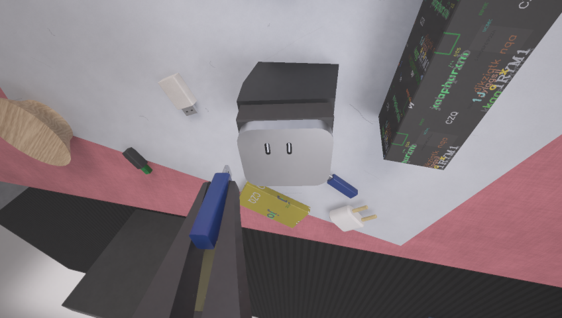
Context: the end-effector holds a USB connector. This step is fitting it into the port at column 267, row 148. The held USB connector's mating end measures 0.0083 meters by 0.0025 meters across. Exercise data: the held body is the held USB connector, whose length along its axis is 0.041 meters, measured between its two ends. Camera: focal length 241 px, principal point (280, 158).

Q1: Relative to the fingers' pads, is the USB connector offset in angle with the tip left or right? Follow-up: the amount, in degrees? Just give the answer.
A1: right, 3°
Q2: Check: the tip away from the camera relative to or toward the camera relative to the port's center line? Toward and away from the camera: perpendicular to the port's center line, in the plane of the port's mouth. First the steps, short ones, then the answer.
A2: Tip at (228, 170), port at (267, 148)
Gap along the axis ≈ 15.8 mm
Pushed straight in, it lands at (234, 150)
Its miss has a component of 8.0 px away from the camera
Scale that way ≈ 1.32 px/mm
Offset = 8.0 / 1.32 = 6.1 mm
Answer: away
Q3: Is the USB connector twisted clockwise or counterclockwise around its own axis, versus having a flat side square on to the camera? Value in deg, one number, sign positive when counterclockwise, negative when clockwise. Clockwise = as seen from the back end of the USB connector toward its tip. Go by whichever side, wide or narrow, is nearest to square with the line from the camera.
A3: 28
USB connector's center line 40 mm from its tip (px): (202, 240)
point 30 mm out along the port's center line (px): (262, 190)
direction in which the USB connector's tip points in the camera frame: [0.10, -0.67, 0.74]
